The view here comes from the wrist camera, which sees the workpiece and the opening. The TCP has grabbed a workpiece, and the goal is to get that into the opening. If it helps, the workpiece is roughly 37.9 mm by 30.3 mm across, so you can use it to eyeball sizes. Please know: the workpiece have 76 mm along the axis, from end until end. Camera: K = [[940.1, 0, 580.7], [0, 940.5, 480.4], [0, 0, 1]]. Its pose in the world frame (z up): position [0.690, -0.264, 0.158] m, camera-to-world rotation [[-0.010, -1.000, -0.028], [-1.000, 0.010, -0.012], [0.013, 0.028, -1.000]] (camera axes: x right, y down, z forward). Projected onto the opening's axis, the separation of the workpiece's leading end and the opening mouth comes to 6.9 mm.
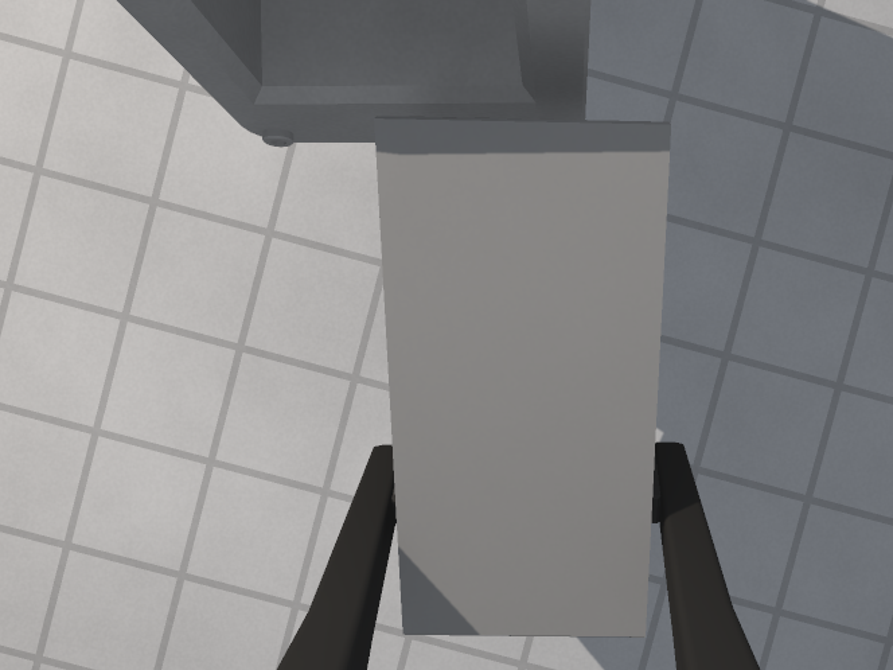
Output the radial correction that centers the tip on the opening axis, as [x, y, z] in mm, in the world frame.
[0.0, 21.1, 5.5]
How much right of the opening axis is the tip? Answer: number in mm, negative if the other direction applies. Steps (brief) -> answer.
Tip at [528, 118], opening at [370, 54]
Gap along the axis ≈ 6.9 mm
Pushed straight in, it lands at [527, 69]
Its miss has a component of 156.7 px right
Scale that way ≈ 7.25 px/mm
Offset = 156.7 / 7.25 = 21.6 mm
Answer: 21.6
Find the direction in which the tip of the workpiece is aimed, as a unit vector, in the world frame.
[0.94, -0.02, 0.33]
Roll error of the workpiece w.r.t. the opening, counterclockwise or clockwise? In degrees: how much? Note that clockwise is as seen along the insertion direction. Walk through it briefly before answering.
Across its tip, its midline runs from [394, 116] to [660, 121]
Matched to the opening, that would run from [394, 116] to [660, 121]
So it's rolled about 0°
Answer: 0°
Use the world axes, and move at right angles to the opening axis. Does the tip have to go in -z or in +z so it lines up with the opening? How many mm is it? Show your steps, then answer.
Move right ≈ -21.6 mm, along [0.00, -0.99, -0.12]
Move away from the camera ≈ -2.9 mm, along [0.00, 0.12, -0.99]
z: -21.6 × -0.12 + -2.9 × -0.99 = 5.5 mm
Answer: +z, 5.5 mm
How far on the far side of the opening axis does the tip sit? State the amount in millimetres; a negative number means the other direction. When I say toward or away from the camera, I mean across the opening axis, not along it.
2.9
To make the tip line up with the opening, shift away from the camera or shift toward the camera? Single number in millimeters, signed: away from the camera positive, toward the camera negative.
-2.9
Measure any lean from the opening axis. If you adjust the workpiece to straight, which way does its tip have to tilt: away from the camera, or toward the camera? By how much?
Away from the camera, 20 degrees
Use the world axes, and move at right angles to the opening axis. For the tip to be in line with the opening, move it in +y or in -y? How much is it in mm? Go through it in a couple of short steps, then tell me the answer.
Move right ≈ -21.6 mm, along [0.00, -0.99, -0.12]
Move away from the camera ≈ -2.9 mm, along [0.00, 0.12, -0.99]
y: -21.6 × -0.99 + -2.9 × 0.12 = 21.0 mm
Answer: +y, 21.0 mm
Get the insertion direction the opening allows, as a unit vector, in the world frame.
[1.00, 0.00, 0.00]
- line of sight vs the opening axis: 68°
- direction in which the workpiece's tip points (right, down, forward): [0.02, -0.93, -0.36]
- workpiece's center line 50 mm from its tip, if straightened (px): [531, 469]
